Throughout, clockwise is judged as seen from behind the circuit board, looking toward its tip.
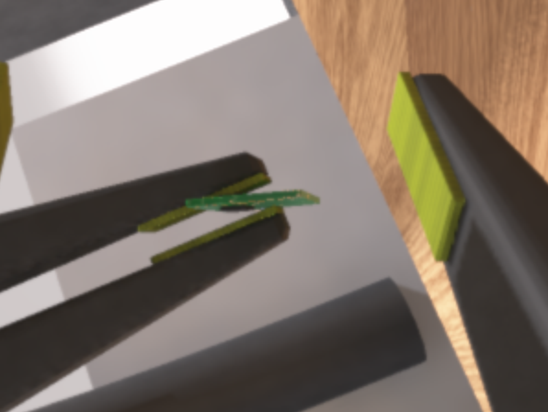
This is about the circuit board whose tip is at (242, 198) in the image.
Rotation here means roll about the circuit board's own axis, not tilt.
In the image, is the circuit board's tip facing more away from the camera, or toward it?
Toward

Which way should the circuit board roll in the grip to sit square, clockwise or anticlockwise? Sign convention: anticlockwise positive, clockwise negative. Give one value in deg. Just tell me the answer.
-17
